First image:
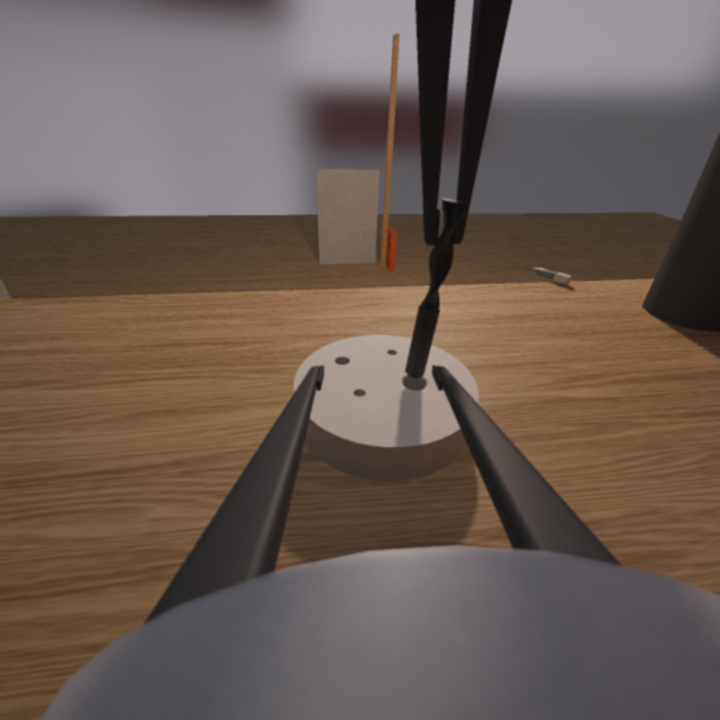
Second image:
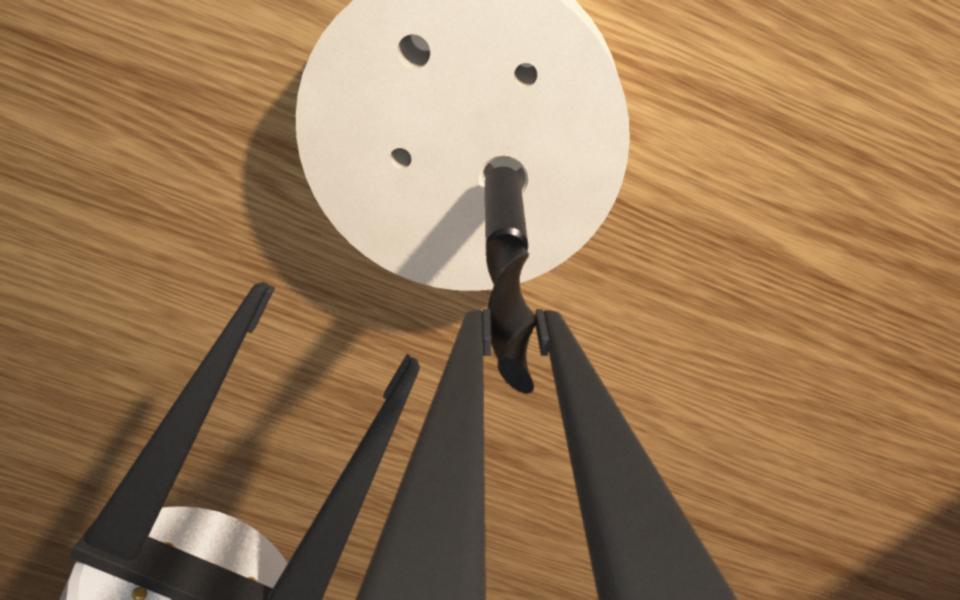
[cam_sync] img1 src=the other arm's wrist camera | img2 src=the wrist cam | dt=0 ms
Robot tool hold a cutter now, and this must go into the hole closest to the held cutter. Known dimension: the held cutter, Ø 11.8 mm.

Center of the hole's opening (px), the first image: (414,382)
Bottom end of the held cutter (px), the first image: (414,373)
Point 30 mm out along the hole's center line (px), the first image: (420,338)
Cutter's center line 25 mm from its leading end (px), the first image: (422,336)
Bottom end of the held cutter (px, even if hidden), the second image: (502,181)
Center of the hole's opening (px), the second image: (503,179)
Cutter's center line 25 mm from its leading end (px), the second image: (504,217)
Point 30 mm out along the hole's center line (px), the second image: (497,219)
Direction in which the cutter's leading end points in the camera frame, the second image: [0.00, -0.56, 0.83]
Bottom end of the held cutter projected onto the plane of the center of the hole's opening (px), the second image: (503,175)
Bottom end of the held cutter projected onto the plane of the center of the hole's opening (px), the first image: (413,380)

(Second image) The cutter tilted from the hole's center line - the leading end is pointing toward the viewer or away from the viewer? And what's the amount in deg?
1.1° toward

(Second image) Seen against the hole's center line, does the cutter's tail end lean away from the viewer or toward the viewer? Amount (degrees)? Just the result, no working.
1.1° away

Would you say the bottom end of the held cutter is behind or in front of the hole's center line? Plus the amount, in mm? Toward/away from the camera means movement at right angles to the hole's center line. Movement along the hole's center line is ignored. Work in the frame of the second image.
1.4 mm in front

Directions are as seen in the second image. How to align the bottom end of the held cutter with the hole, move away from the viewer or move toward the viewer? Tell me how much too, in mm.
1.4 mm away

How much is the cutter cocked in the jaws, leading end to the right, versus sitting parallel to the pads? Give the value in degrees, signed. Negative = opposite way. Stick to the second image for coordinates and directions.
-0.1

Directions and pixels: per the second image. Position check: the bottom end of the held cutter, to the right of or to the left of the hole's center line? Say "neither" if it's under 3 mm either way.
neither

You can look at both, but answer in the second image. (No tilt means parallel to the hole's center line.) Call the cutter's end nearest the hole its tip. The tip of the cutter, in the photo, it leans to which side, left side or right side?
left

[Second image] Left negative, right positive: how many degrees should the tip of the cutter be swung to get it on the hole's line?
5.2°

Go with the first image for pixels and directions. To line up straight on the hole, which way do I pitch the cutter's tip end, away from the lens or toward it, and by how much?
Away from the lens, 2.0°

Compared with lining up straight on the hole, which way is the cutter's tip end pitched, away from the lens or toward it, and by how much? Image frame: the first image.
Toward the lens, 2.0°
